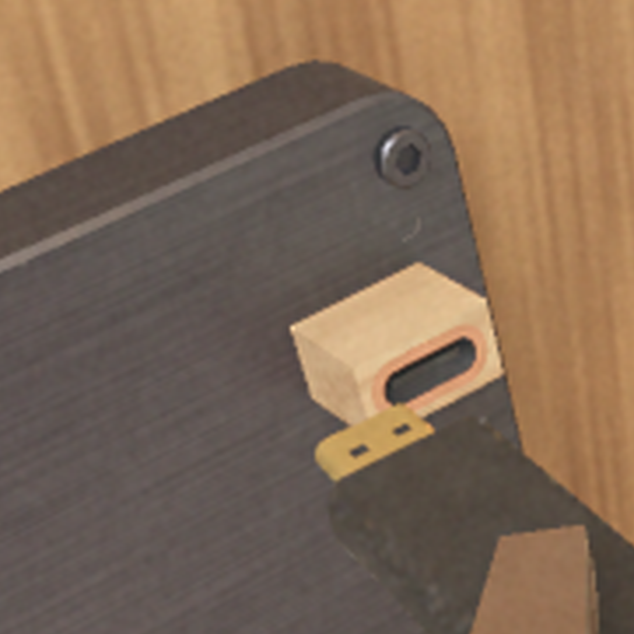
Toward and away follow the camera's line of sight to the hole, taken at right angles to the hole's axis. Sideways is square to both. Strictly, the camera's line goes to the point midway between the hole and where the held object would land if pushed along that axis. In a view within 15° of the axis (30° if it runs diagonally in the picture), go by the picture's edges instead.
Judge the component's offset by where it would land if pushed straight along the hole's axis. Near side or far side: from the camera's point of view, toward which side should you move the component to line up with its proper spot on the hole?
Far side

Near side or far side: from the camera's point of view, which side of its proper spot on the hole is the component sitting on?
Near side

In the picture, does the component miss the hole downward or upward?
It misses downward in the picture.

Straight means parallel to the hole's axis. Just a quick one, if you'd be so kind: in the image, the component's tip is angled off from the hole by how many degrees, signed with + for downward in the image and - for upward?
-5°

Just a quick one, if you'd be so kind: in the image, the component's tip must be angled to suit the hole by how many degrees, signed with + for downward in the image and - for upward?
+5°
